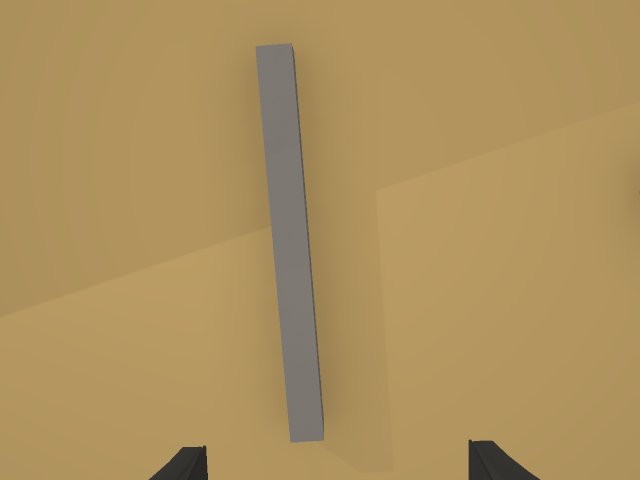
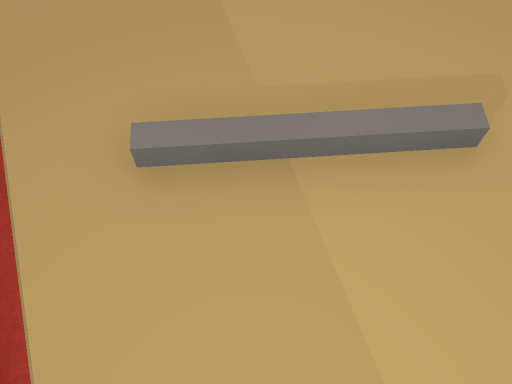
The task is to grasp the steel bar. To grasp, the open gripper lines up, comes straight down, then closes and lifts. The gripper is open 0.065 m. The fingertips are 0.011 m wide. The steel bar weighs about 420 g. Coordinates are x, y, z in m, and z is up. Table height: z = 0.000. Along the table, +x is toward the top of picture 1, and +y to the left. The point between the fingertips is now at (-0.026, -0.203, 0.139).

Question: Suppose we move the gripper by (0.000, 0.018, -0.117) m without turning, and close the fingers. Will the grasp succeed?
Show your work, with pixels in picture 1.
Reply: Open fingertips: (225, 331) and (366, 328)
Their height above the table: 0.022 m
Way in: clear.
Between the pads: nothing. They close 0.004 m short of it.
Answer: No.
